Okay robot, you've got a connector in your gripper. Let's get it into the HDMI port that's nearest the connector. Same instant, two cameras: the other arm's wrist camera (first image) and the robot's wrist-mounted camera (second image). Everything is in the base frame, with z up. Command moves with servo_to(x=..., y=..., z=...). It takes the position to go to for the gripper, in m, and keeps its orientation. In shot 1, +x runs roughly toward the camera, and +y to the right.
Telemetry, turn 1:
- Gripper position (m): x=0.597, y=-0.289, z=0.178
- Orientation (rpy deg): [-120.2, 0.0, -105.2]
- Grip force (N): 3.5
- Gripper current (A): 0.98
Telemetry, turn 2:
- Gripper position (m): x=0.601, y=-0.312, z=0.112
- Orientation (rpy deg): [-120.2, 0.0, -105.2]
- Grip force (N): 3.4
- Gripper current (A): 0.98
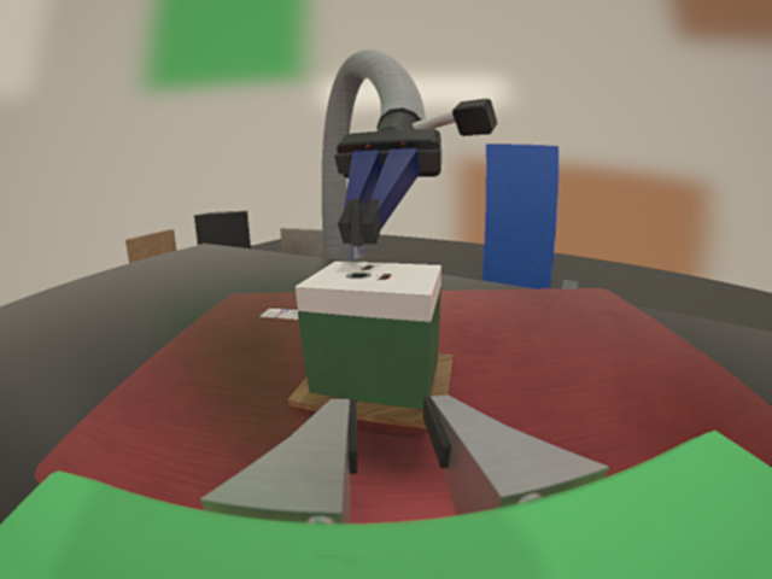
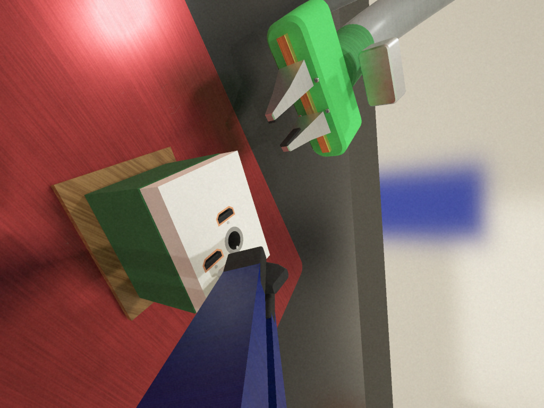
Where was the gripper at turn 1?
x=0.597, y=-0.289, z=0.178
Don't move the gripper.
servo_to(x=0.601, y=-0.312, z=0.112)
